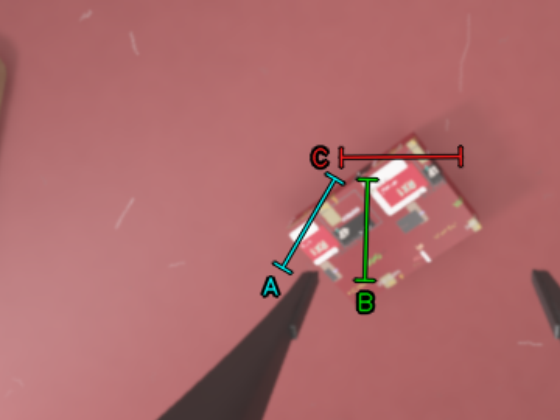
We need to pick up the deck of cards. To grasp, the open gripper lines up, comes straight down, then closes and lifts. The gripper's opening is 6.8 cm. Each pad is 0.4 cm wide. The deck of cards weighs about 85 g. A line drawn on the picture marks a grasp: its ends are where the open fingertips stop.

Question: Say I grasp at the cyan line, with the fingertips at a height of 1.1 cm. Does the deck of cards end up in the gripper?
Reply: No.
